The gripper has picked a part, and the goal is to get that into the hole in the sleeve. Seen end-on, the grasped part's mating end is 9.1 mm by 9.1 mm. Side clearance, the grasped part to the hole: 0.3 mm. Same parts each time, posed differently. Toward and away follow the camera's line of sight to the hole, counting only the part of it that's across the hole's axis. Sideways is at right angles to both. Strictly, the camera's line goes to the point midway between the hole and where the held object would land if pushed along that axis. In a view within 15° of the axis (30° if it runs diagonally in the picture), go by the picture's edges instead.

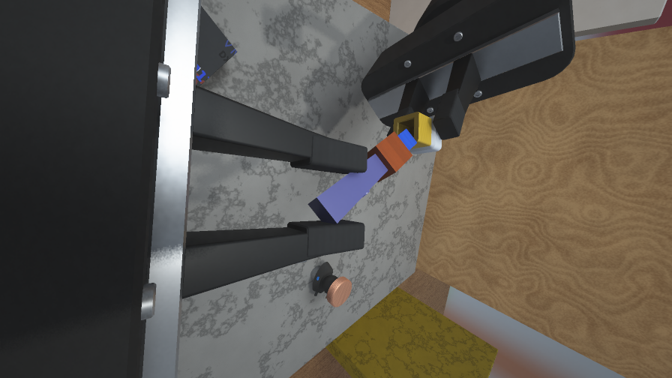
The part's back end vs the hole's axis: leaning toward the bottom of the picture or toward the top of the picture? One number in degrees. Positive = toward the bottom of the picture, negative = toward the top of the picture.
29.1

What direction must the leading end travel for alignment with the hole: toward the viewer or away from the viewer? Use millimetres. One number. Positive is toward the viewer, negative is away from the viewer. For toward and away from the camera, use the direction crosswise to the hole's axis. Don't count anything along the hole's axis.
-5

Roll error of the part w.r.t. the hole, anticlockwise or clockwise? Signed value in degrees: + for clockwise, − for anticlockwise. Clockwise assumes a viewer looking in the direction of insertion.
-22.0

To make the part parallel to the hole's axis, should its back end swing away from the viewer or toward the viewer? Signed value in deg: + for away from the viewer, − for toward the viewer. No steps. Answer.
19.9
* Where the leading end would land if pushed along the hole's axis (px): (409, 141)

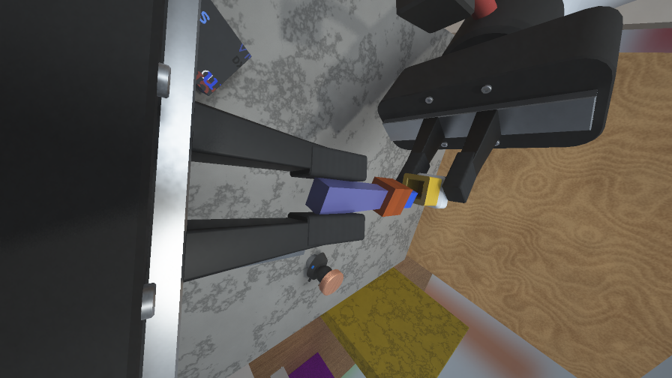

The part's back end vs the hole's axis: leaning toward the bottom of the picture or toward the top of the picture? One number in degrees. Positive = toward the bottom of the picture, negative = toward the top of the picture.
1.3

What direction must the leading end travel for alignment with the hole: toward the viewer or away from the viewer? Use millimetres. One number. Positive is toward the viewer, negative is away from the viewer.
3

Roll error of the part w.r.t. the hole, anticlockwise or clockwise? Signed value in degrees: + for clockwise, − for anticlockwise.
16.4

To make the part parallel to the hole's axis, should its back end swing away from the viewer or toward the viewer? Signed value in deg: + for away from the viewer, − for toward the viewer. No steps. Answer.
6.3
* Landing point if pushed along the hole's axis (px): (409, 196)

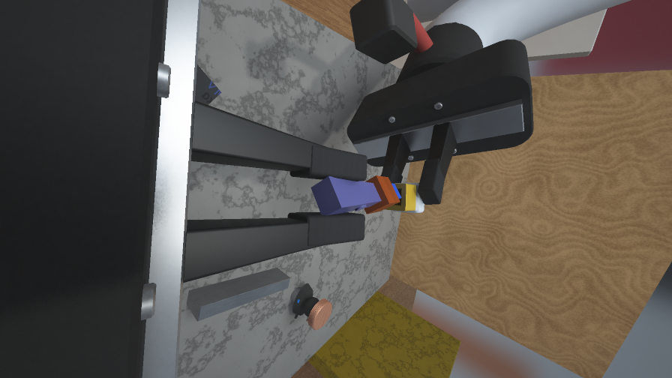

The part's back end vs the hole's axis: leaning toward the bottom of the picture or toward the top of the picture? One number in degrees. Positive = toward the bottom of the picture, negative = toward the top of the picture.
2.3

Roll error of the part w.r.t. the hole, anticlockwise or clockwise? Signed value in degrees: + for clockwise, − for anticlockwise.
-27.2

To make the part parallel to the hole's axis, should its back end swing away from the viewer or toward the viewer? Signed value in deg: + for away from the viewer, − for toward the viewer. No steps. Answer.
11.4
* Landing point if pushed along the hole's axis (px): (393, 194)

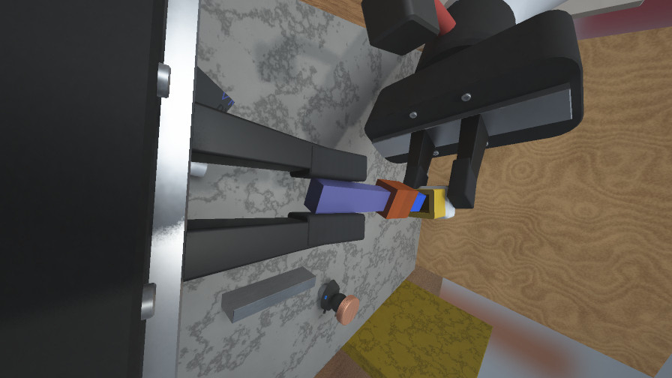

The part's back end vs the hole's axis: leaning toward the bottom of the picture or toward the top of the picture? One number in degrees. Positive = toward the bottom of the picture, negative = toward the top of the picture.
-4.9

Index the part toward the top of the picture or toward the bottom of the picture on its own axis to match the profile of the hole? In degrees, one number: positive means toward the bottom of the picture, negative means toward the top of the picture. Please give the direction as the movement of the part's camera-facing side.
-24.2

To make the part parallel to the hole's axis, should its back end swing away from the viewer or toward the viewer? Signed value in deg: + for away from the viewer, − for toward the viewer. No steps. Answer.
-1.0
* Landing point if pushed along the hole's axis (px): (419, 199)

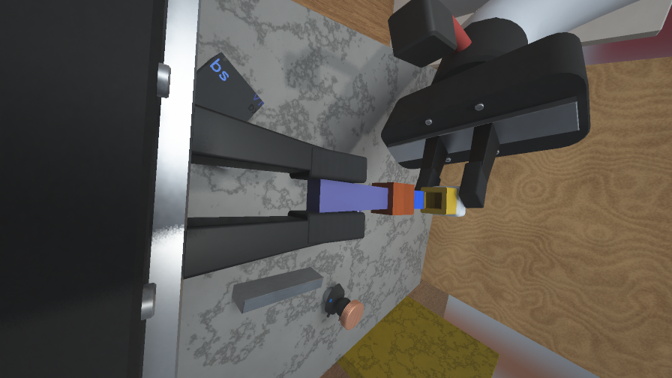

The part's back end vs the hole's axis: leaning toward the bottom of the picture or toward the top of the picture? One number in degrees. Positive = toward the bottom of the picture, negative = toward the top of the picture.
0.0

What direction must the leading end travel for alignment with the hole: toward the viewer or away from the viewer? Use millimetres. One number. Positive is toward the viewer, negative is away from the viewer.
0

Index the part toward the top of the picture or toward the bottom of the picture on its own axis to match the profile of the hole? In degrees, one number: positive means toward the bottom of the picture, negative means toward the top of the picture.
0.0

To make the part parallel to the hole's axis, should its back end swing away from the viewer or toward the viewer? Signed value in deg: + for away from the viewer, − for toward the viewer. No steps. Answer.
0.0
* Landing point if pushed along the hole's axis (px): (432, 200)

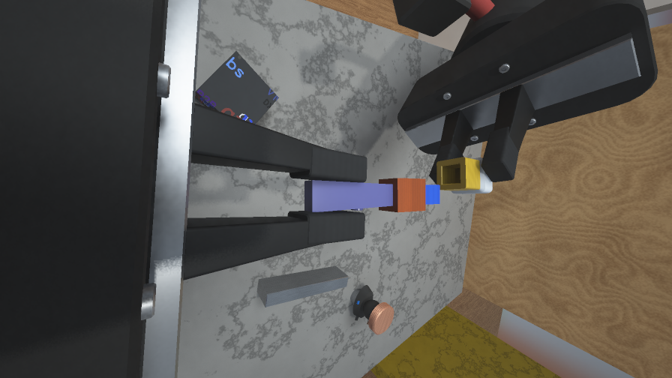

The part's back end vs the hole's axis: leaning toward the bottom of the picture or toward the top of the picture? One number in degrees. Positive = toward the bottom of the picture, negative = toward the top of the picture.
2.8

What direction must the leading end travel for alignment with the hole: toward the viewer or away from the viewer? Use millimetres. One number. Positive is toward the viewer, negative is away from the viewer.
1

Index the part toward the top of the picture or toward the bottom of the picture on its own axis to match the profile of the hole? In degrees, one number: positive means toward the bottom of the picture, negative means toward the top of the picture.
-2.5

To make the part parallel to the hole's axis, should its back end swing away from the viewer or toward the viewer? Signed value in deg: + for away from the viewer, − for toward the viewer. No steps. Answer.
-2.5
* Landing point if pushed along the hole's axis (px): (446, 195)
